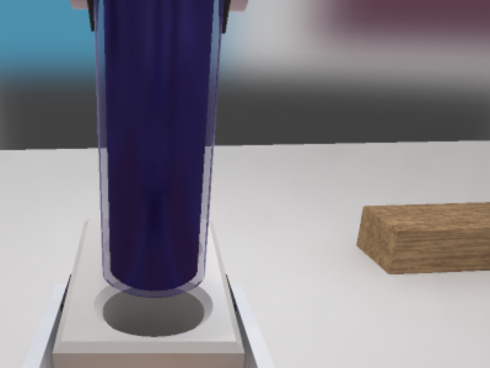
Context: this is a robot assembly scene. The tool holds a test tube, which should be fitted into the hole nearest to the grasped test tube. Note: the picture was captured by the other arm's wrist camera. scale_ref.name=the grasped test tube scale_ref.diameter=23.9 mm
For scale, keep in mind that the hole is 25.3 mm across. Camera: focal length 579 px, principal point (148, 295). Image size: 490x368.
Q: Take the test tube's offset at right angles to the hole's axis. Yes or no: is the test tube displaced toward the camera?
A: Yes
